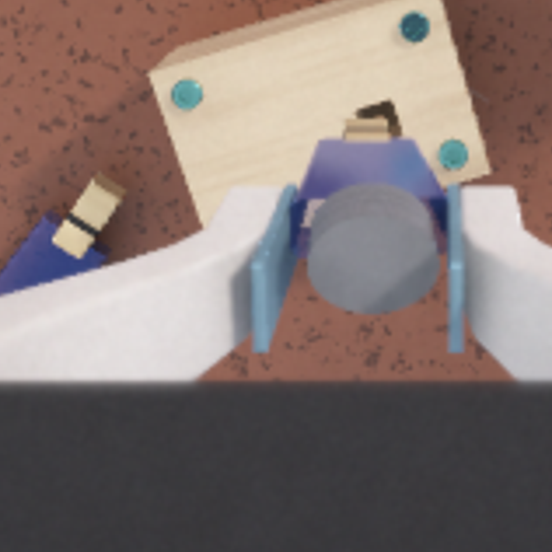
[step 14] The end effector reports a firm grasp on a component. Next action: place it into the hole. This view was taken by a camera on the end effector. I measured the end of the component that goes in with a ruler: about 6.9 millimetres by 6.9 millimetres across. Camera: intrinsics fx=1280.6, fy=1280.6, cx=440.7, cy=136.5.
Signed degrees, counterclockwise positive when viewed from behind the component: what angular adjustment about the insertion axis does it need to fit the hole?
+16
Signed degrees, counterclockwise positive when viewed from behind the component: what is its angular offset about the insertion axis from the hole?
-16
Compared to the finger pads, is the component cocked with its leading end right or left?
Left
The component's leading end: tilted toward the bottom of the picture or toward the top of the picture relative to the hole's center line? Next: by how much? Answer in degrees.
Down, 1 deg
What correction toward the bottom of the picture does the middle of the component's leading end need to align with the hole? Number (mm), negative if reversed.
+4
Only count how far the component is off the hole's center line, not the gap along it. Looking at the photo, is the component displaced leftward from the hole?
Yes
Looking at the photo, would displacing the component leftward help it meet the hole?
No
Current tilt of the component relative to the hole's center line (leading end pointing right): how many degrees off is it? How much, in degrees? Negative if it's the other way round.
-3
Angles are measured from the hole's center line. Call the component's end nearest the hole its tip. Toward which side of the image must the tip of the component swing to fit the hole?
Right
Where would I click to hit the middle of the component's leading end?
(365,139)
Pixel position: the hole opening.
(378,123)
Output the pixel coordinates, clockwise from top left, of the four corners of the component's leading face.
(343,117), (387,117), (387,159), (344,160)
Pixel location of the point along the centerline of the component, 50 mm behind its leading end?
(371,229)
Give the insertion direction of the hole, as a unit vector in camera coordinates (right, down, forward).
[-0.02, -0.23, 0.97]
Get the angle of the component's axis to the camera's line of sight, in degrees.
12 deg
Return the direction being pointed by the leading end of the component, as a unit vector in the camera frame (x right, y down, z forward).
[-0.07, -0.21, 0.97]
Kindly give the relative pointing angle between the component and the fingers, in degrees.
4 deg
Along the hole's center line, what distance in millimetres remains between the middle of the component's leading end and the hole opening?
Hard to tell when looking along the axis: about 22 to 46 mm. A look from the side would settle it.
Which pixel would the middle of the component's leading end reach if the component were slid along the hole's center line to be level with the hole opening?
(371,102)
